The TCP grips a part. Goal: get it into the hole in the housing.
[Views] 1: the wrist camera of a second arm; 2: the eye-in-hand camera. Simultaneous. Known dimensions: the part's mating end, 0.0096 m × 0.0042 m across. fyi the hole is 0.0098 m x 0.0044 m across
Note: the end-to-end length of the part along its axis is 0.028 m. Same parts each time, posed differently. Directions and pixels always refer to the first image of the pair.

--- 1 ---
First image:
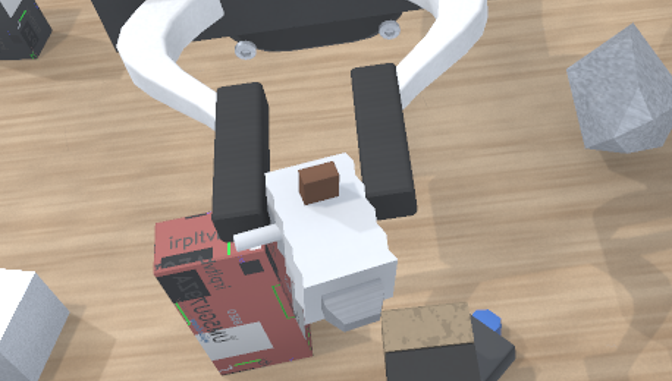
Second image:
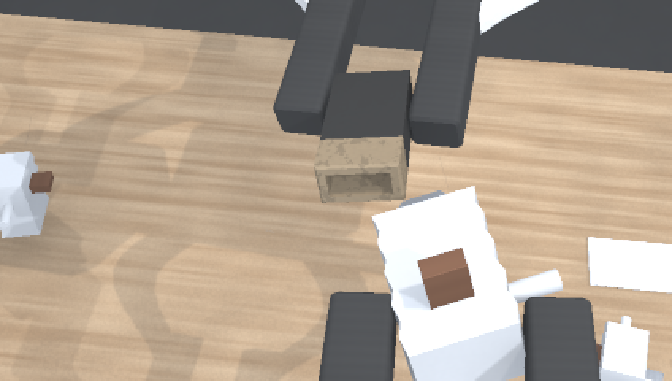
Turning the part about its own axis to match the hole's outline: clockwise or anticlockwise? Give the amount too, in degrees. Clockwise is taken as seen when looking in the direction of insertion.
5.0 deg clockwise

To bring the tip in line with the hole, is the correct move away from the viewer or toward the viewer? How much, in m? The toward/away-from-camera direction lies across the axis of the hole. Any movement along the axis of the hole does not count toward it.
0.0024 m toward
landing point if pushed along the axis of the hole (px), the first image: [362, 328]
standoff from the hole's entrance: 0.0010 m

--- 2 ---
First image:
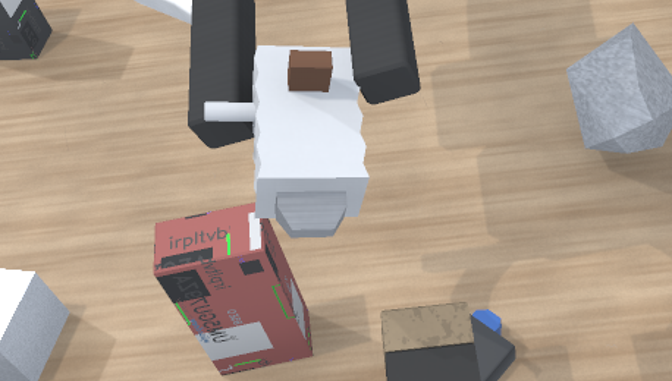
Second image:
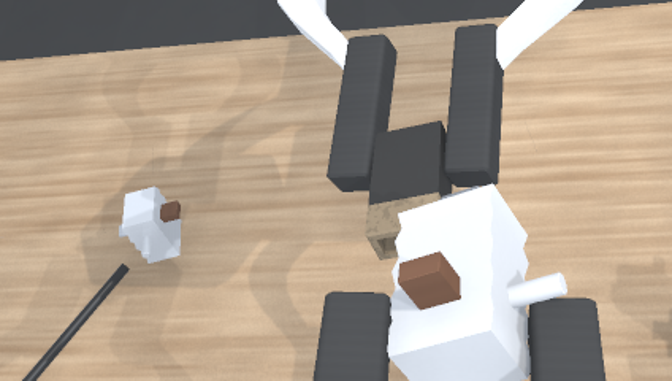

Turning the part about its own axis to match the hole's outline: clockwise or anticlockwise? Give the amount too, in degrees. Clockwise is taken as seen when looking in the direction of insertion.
9.4 deg clockwise

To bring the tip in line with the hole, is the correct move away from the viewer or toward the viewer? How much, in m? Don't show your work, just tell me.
0.0169 m away
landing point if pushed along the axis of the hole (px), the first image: [315, 278]
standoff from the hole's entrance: 0.0068 m

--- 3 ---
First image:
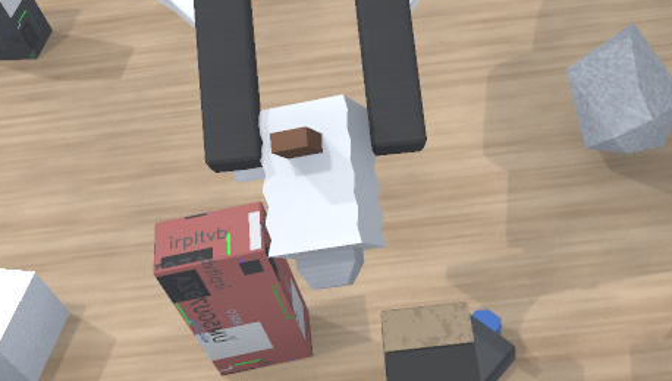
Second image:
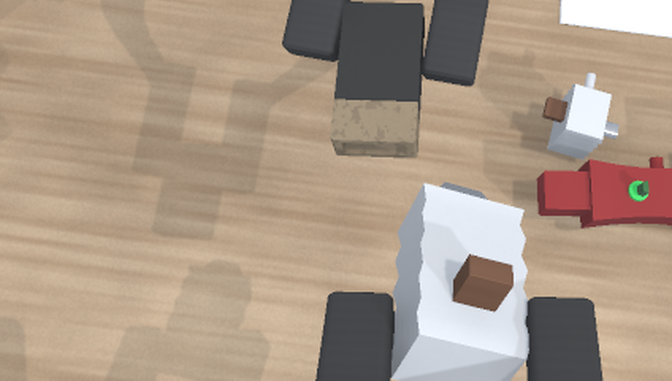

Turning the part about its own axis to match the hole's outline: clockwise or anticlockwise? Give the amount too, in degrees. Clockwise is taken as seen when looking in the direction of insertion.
20.4 deg anticlockwise

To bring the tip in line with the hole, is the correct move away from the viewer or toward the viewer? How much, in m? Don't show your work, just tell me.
0.0002 m away
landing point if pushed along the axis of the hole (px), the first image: [335, 324]
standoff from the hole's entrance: 0.0062 m
